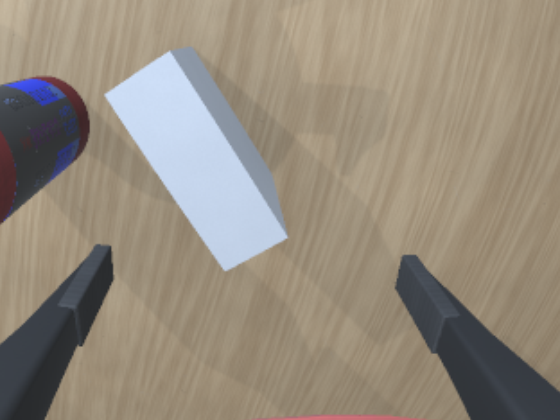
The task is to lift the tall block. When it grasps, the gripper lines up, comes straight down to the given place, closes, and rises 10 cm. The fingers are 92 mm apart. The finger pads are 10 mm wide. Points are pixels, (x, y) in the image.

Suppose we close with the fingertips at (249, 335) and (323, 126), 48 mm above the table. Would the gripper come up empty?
Yes
